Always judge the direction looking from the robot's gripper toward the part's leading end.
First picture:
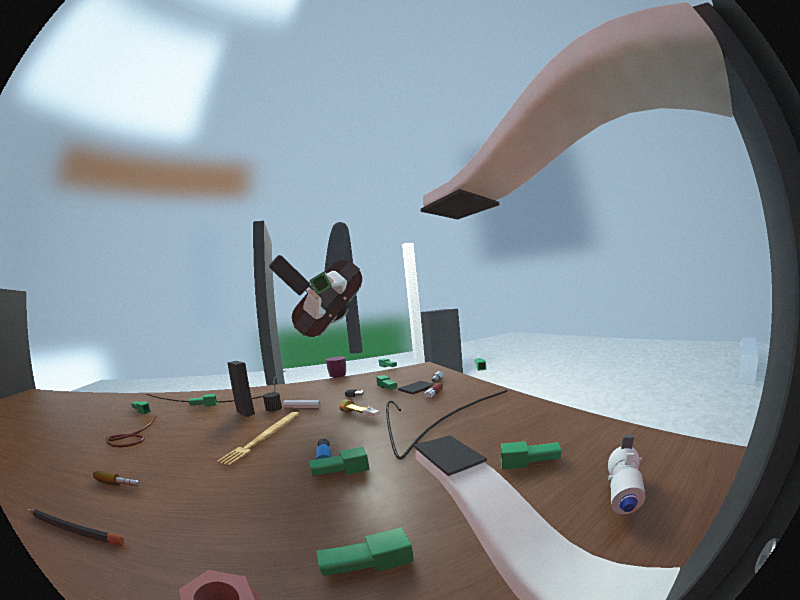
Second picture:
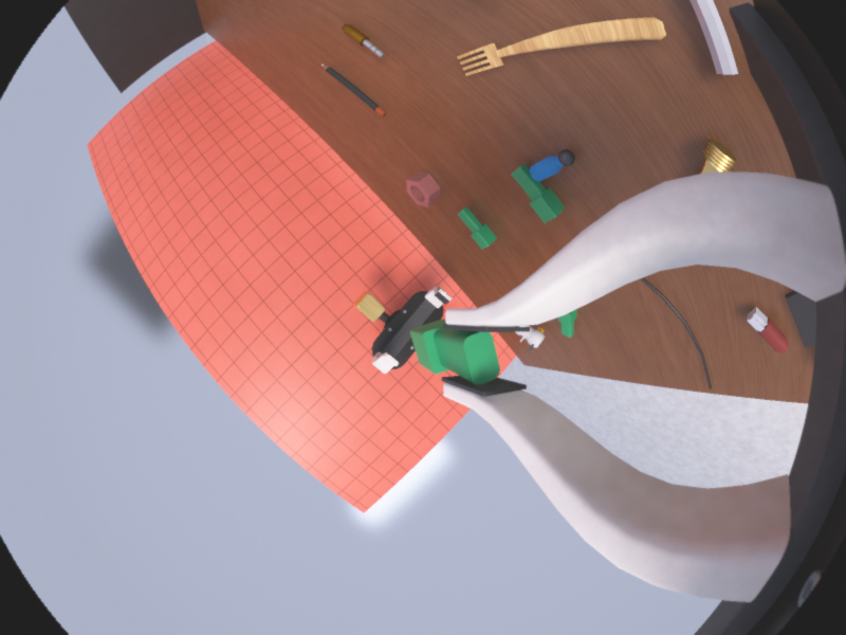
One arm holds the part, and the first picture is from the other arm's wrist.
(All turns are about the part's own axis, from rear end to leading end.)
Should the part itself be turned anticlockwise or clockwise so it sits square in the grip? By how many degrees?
clockwise, 18°
